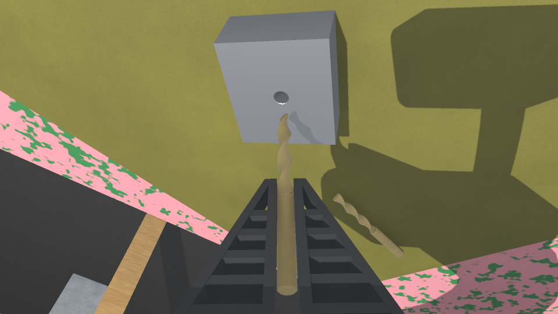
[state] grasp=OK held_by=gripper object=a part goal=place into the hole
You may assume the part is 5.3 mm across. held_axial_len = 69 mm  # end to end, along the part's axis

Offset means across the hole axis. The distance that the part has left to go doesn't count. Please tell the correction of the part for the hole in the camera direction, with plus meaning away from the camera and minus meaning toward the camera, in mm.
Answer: -2.9 mm
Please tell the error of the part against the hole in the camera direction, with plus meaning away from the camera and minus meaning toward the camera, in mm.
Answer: +2.9 mm
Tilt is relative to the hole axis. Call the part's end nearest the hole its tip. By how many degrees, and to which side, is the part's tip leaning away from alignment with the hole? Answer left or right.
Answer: 11 degrees, left
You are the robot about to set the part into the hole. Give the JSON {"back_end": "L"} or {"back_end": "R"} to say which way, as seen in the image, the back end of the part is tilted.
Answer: {"back_end": "R"}
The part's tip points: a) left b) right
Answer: a
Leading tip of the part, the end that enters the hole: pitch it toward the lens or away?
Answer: Toward the lens
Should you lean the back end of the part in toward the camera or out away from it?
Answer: away
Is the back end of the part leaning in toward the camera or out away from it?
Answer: toward
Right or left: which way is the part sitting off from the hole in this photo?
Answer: right
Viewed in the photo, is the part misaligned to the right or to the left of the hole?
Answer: Right
